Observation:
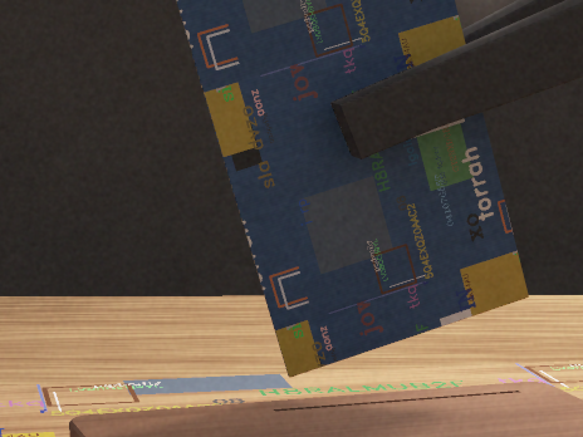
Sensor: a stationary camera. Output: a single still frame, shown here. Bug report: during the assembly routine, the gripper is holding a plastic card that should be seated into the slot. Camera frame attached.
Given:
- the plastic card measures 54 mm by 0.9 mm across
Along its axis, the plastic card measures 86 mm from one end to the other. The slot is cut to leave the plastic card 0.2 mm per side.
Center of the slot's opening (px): (400, 400)
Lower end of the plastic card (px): (410, 336)
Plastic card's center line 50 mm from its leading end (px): (346, 106)
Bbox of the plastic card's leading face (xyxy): [294, 298, 523, 376]
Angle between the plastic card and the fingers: 84°
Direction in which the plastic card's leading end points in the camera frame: [0.26, 0.92, 0.29]
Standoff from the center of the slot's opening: 11.5 mm
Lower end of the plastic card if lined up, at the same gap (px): (401, 345)
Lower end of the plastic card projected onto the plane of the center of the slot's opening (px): (409, 390)
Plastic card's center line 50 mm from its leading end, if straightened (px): (415, 95)

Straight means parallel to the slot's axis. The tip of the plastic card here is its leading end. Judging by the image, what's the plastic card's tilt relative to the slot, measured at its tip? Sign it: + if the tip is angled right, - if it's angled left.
16°

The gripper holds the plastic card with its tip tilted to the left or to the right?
The tip is tilted to the right.

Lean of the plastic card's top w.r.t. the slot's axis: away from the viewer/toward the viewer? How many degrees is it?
Toward, 5°

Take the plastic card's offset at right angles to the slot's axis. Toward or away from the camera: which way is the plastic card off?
Away from the camera

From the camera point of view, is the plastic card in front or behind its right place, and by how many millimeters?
Behind, 9.4 mm

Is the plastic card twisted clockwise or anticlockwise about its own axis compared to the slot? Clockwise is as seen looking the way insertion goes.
Clockwise
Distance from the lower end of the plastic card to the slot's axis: 9.6 mm
